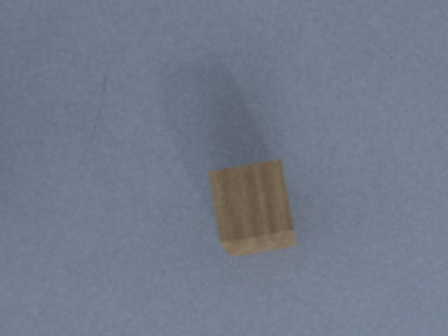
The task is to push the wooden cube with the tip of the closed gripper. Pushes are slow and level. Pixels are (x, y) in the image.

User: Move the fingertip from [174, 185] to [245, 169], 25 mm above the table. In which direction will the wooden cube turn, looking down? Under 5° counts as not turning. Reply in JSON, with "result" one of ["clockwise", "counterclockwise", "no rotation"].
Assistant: {"result": "clockwise"}
